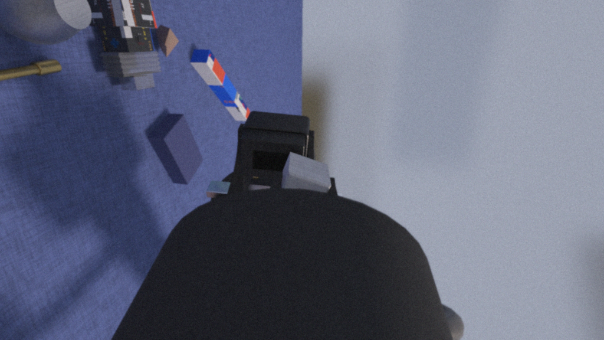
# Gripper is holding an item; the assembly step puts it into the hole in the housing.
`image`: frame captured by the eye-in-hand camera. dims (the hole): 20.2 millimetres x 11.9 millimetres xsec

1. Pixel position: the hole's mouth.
[271, 161]

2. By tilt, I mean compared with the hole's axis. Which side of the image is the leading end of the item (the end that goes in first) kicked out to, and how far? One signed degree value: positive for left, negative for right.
2°

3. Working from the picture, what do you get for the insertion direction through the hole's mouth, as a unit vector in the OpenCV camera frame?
[0.07, -0.61, 0.79]

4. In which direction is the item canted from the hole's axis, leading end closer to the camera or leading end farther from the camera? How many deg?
10° farther

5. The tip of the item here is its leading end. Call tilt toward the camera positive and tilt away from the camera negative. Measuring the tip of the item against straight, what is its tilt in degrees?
-10°

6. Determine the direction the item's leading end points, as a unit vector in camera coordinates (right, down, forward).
[0.00, -0.47, 0.88]

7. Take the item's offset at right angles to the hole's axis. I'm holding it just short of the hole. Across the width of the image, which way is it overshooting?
To the right.

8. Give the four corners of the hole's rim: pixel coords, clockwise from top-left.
[251, 149], [292, 153], [290, 172], [252, 168]

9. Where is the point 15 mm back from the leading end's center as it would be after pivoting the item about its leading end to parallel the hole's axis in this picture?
[302, 186]

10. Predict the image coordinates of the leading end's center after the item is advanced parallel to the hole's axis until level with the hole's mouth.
[305, 163]

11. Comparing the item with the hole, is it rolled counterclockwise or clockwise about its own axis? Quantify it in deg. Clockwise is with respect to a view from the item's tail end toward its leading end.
16° clockwise

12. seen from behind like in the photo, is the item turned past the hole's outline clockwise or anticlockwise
clockwise

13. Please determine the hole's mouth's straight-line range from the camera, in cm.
14.8 cm

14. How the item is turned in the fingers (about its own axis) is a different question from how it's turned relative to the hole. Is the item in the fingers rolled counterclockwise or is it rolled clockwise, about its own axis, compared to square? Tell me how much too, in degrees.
16° clockwise

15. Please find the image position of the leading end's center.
[305, 166]
